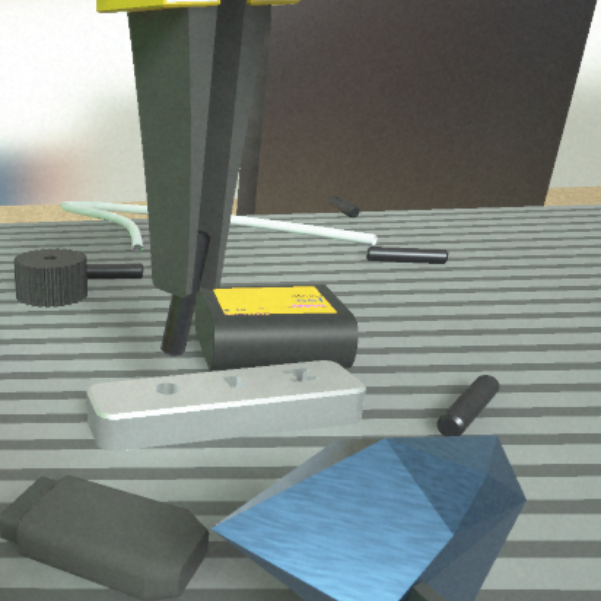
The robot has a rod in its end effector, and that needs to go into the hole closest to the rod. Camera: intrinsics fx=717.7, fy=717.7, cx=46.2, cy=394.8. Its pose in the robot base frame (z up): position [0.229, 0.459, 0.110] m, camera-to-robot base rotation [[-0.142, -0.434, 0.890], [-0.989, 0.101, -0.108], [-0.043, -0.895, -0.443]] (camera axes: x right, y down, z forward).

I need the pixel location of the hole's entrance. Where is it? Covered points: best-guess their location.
[167, 388]
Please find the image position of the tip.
[171, 353]
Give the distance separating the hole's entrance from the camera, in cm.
22.4 cm
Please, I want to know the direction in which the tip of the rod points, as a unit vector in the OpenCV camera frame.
[-0.13, 0.90, 0.41]
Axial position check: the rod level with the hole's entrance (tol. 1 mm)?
No
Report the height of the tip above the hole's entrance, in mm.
11.2
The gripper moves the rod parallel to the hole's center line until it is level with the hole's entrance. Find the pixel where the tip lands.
[170, 386]
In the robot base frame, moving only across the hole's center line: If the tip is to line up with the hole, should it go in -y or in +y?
+y
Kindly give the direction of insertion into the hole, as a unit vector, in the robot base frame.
[0.00, 0.00, -1.00]
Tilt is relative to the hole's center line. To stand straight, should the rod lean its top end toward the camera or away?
toward
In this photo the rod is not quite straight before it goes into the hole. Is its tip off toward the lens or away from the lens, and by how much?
Toward the lens, 4°
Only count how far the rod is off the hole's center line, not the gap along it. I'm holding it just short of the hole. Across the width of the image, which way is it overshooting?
To the right.
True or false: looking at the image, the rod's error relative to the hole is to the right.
True
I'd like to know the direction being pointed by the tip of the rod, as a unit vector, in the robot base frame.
[-0.01, 0.18, -0.98]
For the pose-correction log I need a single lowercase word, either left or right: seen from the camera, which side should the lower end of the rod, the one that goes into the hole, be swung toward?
right
